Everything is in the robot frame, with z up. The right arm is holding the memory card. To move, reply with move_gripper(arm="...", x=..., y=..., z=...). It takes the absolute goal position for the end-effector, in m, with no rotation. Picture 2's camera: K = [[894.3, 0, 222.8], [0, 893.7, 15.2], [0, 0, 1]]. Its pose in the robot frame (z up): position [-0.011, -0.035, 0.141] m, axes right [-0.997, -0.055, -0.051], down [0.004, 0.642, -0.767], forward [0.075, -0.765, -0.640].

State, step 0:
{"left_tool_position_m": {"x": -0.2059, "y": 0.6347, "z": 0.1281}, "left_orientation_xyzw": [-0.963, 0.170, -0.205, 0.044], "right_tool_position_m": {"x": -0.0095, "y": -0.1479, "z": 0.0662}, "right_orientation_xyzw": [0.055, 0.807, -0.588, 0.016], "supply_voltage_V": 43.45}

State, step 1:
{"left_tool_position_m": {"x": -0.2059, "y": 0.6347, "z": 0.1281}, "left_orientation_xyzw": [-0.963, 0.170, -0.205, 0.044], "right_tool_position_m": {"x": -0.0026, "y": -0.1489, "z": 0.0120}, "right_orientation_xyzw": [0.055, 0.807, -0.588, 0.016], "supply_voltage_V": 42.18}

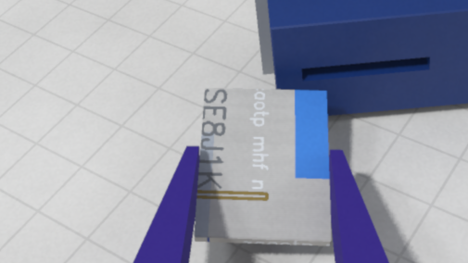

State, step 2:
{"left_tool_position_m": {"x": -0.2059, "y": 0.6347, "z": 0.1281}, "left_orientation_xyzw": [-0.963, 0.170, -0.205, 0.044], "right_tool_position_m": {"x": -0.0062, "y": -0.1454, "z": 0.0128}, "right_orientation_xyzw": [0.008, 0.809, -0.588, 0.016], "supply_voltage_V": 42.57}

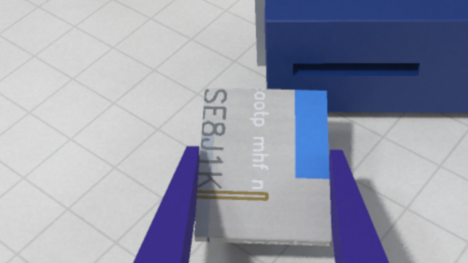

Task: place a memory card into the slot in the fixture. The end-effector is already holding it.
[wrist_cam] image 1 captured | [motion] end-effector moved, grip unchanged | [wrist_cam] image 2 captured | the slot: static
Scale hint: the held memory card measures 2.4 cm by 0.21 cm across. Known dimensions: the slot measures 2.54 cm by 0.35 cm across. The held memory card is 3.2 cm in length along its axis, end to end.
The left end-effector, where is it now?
{"x": -0.2059, "y": 0.6347, "z": 0.1281}
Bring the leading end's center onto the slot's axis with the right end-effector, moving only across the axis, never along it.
move_gripper(arm="right", x=-0.0243, y=-0.1454, z=0.0124)
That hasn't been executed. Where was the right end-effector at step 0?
{"x": -0.0095, "y": -0.1479, "z": 0.0662}
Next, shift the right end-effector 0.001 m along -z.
move_gripper(arm="right", x=-0.0062, y=-0.1454, z=0.0118)
